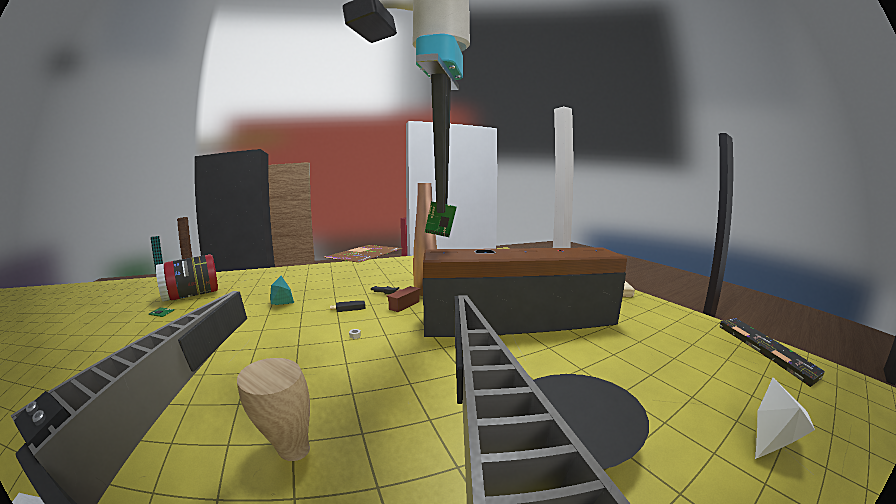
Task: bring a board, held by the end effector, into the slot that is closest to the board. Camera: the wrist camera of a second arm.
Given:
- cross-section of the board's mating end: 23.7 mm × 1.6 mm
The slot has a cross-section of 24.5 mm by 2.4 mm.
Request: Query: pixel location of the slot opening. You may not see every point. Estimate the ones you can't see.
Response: (443, 252)

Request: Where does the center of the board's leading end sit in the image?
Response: (436, 234)

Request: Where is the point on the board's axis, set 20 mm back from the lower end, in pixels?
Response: (441, 215)

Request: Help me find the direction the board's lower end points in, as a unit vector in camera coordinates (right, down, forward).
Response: [-0.21, 0.85, 0.48]

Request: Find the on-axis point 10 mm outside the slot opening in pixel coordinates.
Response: (443, 241)

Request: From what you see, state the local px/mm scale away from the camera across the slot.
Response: 0.2

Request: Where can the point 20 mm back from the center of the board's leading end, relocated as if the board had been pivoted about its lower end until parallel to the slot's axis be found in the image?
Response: (436, 213)

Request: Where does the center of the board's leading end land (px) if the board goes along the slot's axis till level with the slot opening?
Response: (437, 250)

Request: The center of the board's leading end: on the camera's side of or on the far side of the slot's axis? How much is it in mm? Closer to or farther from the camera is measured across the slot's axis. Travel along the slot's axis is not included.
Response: Hard to tell from this view: somewhere between 2.0 mm to the far side and 21.0 mm to the far side. A closer look or another angle would help.

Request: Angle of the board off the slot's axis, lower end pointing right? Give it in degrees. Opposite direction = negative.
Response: -12.1

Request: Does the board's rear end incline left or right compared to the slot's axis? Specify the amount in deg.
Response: Right, 12.1°

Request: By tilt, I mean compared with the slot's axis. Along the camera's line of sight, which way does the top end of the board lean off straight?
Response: Toward the camera

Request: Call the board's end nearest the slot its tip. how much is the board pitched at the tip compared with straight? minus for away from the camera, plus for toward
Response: -18.6°

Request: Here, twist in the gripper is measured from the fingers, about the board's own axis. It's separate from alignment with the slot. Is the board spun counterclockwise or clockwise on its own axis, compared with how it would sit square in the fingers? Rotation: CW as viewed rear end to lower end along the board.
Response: Counterclockwise
